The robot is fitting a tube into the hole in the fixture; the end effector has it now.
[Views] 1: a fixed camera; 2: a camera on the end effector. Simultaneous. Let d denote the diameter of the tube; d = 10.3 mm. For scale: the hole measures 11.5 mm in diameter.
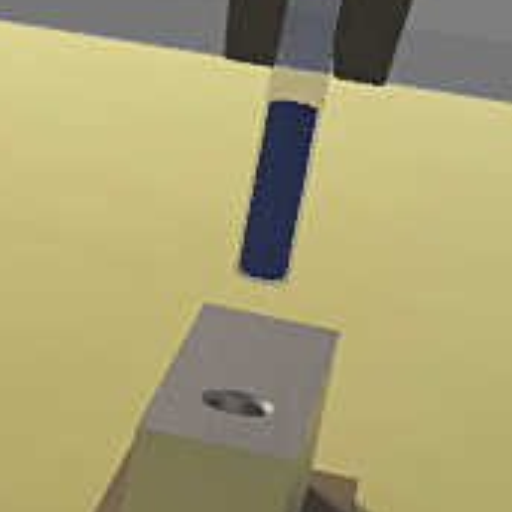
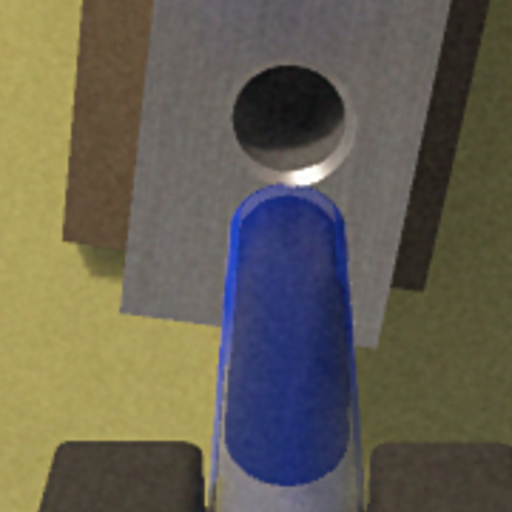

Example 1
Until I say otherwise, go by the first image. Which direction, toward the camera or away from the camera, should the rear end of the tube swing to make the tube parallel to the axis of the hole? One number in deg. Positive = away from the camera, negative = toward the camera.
-0.1
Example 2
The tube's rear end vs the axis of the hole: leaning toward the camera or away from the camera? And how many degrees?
away, 0.1 degrees
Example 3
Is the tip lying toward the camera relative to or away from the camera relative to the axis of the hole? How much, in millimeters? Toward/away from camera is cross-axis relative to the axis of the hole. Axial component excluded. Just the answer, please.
toward, 0.3 mm
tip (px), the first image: [260, 277]
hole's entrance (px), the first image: [237, 402]
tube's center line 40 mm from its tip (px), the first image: [302, 61]
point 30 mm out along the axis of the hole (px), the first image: [266, 246]
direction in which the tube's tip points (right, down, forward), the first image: [-0.17, 0.95, 0.27]
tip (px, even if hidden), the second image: [288, 232]
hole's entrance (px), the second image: [289, 123]
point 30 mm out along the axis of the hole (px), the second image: [288, 260]
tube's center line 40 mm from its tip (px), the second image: [286, 503]
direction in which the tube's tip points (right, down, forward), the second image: [-0.03, -0.53, 0.85]
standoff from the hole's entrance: 24.1 mm
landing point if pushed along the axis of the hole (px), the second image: [288, 126]
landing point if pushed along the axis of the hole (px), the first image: [236, 403]
